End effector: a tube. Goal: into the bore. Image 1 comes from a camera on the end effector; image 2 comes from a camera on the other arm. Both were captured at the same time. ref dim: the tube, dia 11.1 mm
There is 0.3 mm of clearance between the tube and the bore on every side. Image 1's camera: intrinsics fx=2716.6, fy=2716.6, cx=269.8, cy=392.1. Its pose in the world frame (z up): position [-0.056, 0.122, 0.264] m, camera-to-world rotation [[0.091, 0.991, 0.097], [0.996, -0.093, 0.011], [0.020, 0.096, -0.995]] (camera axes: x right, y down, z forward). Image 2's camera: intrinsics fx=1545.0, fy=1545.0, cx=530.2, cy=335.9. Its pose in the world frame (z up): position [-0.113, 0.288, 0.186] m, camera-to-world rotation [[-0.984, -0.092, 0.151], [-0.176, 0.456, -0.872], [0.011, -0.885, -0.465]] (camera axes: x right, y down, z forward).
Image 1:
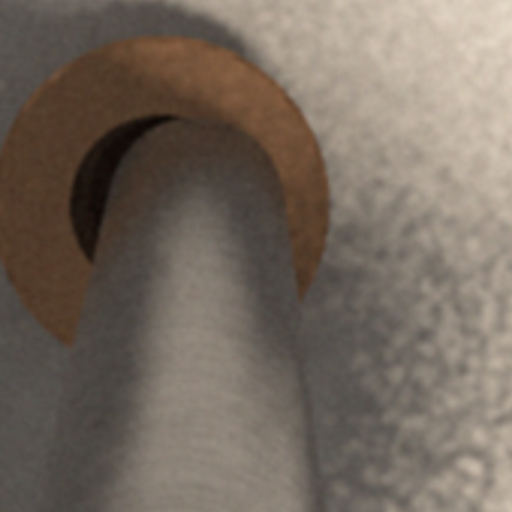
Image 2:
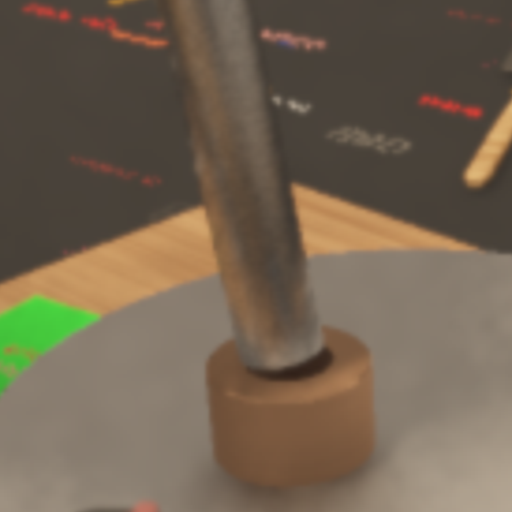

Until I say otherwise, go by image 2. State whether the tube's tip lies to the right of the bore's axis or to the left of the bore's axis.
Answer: left

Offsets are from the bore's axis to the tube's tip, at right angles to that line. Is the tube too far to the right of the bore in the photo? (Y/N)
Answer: N

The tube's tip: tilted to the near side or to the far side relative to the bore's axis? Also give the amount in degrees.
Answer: near side, 3.7°

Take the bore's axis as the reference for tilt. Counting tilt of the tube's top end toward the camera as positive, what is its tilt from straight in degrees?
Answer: -3.7°

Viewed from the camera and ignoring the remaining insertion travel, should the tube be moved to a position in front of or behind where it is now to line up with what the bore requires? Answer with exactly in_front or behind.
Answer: behind

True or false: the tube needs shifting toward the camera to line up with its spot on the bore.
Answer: False

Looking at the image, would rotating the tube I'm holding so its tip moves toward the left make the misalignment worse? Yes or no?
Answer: No
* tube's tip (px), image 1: (197, 204)
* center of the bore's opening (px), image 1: (160, 206)
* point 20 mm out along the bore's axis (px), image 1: (153, 216)
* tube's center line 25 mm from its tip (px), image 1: (193, 283)
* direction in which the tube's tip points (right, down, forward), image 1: [-0.02, -0.24, 0.97]
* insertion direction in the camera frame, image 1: [-0.02, -0.10, 1.00]
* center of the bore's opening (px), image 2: (289, 360)
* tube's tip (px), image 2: (281, 349)
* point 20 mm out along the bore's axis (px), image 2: (279, 219)
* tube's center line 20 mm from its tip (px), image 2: (250, 204)
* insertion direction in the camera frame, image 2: [-0.01, 0.89, 0.46]
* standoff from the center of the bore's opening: 2.9 mm
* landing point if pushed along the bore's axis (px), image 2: (283, 368)
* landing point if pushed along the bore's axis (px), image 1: (197, 203)
